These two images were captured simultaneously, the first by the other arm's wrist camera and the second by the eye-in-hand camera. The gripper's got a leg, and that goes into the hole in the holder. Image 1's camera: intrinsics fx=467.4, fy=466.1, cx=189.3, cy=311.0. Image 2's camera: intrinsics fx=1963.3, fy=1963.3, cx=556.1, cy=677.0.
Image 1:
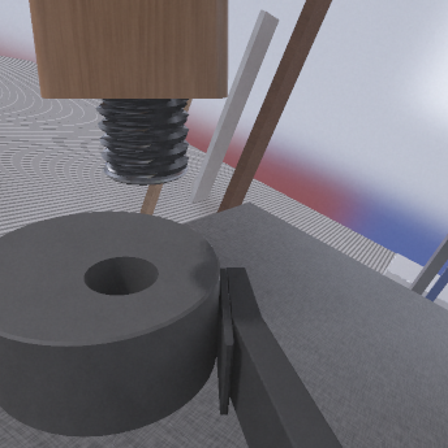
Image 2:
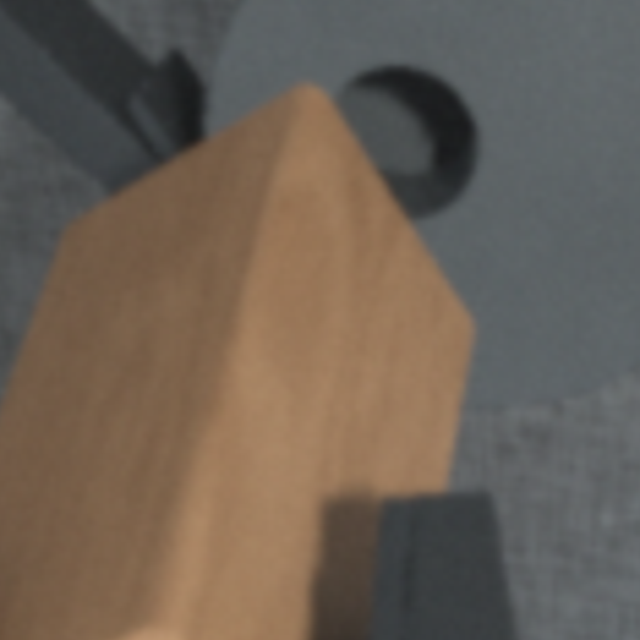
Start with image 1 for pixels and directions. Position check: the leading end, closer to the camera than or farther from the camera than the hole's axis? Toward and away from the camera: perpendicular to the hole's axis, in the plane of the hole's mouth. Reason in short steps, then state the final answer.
Image 1: leading end at (146,171), hole at (121,274)
Image 2: leading end at (288,223), hole at (399,145)
Let g be the gap along the axis, d the offset away from image 1's camera, and s the offset to the right in image 1
s ≈ 6.6 mm
In image 1 it looks 18.6 mm out along the axis: 0.86 g + 0.51 d - 0.02 s = 18.6
In image 2 it looks -9.2 mm across the axis (right is positive): 0.75 d - 0.66 s = -9.2
Solving: g = 25.6 mm, d = -6.5 mm
=> closer

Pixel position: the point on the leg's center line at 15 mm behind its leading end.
(141,81)

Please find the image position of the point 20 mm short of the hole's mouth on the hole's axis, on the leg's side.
(113,189)

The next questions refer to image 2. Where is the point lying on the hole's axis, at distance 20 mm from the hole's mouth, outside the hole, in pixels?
(389,212)

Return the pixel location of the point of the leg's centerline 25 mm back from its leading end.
(259,331)

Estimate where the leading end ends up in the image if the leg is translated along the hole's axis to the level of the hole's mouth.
(312,135)

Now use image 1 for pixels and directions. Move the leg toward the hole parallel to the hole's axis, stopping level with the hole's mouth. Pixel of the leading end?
(152,288)
